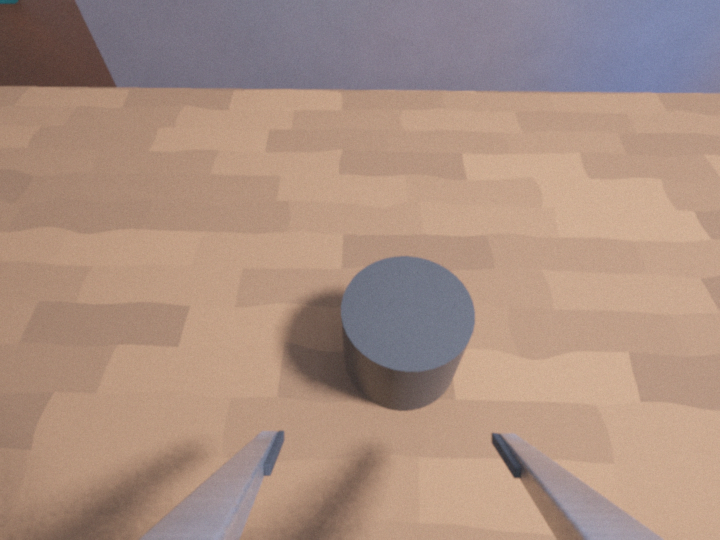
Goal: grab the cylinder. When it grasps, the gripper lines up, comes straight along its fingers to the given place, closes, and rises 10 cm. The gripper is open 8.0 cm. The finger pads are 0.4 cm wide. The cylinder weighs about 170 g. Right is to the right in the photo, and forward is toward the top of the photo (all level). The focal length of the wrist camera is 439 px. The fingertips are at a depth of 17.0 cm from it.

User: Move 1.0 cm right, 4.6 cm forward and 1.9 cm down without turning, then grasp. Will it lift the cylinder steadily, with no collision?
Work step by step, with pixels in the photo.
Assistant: Open fingertips: (321, 348) and (486, 350)
Their height above the table: 4.9 cm
Way in: clear.
The fingers overlap it by 0.9 cm from their tips.
They meet a corner or a slope.
That's too steep for friction to hold.
Answer: No

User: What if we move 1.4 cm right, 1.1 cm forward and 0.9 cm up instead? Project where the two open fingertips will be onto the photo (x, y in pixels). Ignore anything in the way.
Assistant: (319, 399) and (527, 401)

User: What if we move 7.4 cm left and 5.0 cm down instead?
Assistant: (144, 465) and (310, 466)

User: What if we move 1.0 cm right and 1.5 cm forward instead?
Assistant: (311, 397) and (508, 399)

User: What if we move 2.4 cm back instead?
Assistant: (277, 505) and (503, 507)
